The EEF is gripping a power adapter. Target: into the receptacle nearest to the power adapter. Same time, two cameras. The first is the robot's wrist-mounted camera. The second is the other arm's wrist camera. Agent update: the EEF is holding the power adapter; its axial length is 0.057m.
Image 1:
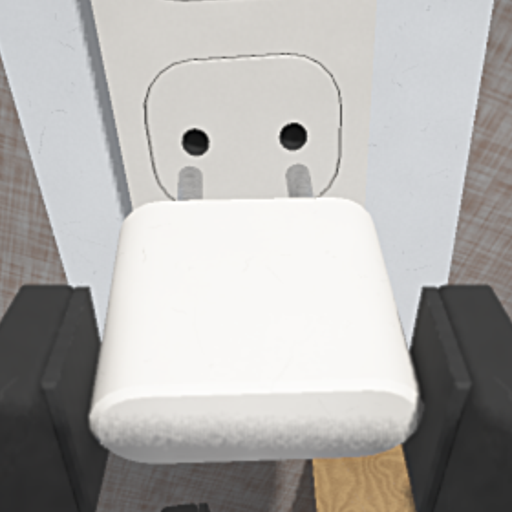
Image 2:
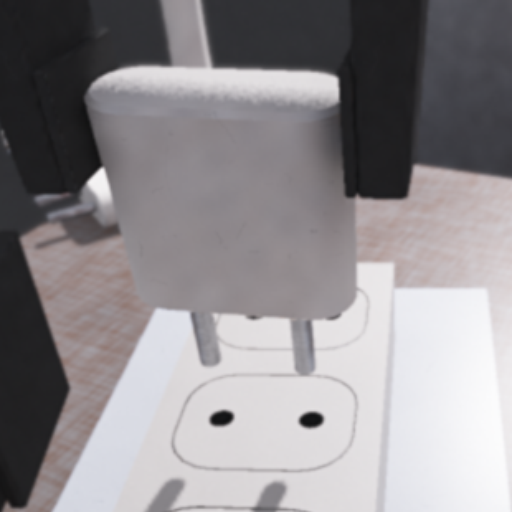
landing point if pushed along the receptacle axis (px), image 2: (266, 420)
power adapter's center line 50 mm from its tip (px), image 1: (255, 385)
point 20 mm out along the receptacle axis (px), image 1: (242, 185)
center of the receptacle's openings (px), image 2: (266, 419)
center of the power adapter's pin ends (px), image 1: (244, 174)
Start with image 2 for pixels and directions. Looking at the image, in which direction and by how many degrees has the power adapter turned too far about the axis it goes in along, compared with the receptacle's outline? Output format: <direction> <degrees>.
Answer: clockwise 3
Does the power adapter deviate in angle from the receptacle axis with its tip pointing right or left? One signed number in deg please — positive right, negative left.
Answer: 0
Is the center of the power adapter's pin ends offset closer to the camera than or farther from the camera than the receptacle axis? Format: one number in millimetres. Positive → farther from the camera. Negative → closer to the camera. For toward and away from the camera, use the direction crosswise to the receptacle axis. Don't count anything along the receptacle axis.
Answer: -1
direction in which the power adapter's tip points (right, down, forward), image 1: [-0.04, -0.75, 0.66]
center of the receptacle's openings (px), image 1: (244, 139)
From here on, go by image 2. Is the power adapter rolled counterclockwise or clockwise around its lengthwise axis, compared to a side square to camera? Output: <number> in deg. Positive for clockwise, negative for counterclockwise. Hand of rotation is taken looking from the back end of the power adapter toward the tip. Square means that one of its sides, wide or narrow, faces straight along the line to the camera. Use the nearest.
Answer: 19
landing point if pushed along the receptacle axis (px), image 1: (245, 142)
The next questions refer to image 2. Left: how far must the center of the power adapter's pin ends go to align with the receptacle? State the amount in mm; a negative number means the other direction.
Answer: 0
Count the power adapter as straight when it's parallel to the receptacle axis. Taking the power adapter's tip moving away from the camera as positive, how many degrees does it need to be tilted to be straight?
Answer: -7°
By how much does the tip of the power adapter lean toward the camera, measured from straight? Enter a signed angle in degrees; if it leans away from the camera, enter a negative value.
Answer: -7°
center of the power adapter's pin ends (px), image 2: (258, 365)
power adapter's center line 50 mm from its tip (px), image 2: (223, 131)
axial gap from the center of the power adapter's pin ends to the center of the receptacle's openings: 15 mm
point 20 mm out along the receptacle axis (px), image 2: (254, 341)
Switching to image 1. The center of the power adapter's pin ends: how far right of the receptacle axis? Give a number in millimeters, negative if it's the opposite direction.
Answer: 0
